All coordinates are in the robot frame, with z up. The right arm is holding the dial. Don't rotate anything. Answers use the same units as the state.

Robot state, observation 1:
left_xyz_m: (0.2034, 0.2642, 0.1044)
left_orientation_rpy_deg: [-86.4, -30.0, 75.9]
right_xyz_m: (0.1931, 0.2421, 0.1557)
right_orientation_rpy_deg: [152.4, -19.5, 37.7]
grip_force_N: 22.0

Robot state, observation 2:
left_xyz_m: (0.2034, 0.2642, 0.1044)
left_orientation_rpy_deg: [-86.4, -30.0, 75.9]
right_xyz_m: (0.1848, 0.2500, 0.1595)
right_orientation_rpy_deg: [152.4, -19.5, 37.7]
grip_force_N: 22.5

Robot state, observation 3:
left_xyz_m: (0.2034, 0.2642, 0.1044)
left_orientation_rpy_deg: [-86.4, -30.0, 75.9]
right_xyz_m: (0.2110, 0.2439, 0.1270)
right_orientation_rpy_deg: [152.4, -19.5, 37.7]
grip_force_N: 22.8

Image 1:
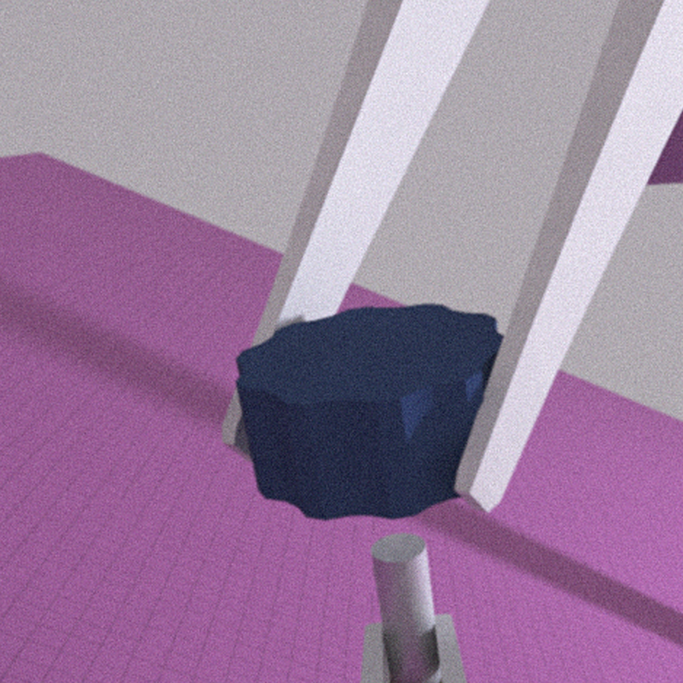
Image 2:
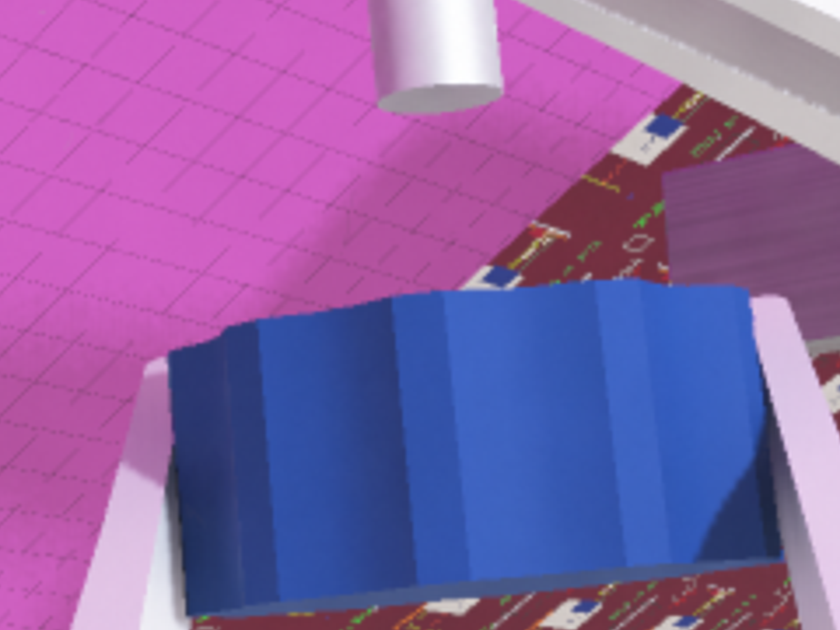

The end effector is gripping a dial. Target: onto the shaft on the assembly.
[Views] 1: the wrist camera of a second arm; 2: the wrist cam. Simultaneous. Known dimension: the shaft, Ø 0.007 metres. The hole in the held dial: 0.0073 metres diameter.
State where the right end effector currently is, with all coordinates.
(0.2110, 0.2439, 0.1270)
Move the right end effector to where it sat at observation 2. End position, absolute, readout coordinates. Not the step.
(0.1848, 0.2500, 0.1595)
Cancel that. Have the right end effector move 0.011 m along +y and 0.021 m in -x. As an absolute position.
(0.1900, 0.2549, 0.1270)
